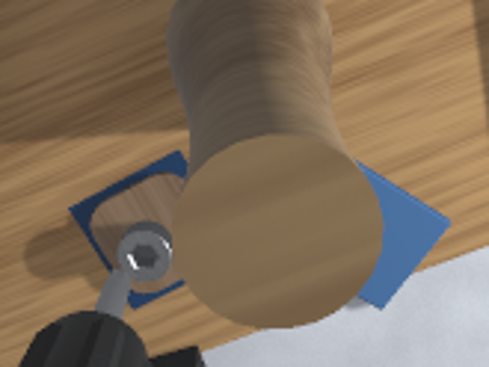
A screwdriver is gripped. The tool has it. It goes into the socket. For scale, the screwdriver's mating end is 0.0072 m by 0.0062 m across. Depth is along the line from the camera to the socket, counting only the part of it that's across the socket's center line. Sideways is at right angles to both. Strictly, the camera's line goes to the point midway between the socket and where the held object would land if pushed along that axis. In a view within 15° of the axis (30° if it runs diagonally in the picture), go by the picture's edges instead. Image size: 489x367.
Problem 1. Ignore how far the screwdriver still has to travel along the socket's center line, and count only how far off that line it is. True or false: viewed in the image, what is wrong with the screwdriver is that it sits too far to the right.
False

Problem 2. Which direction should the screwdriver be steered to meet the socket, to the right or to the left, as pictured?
It should be steered to the right.

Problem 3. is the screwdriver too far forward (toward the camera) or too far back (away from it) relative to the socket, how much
too far back, 4.7 mm

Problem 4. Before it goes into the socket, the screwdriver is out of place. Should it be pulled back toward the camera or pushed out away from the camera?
Pulled back

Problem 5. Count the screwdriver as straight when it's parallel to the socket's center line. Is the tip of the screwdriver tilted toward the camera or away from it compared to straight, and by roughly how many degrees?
Away from the camera, 8°
